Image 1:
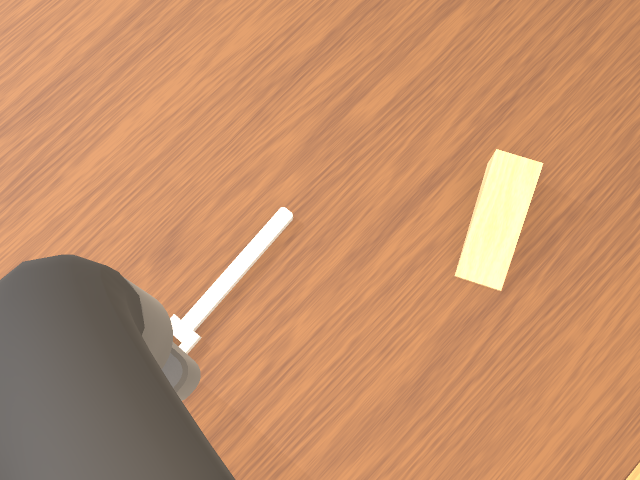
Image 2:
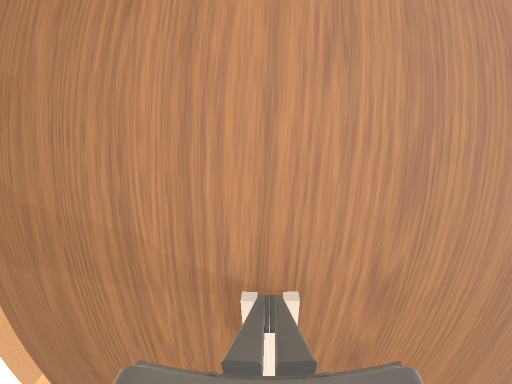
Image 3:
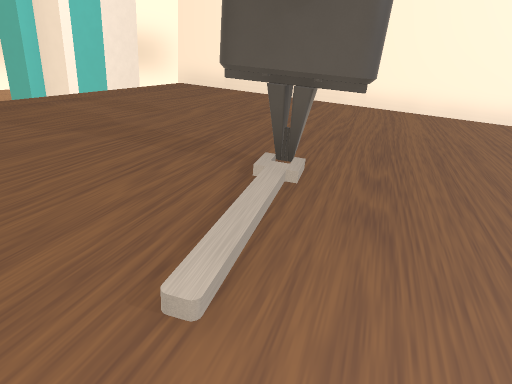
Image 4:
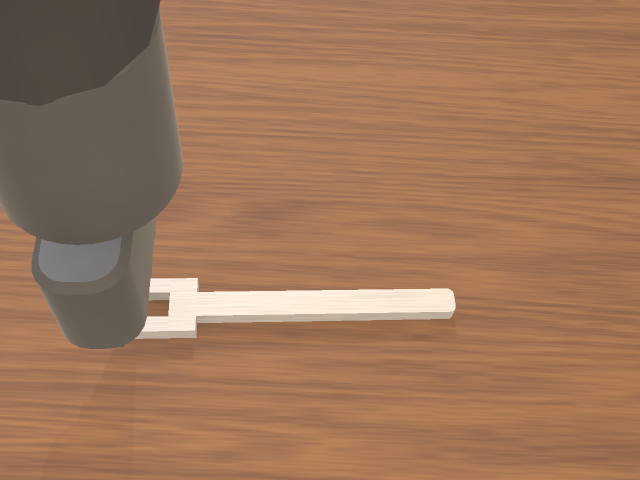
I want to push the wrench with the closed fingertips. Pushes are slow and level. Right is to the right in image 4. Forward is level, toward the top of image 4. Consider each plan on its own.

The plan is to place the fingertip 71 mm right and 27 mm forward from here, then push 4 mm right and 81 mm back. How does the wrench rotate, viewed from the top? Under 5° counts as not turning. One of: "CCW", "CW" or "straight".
CCW

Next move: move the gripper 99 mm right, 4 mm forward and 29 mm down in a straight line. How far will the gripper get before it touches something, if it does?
About 1 mm

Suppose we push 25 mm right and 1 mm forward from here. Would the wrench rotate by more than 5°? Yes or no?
No
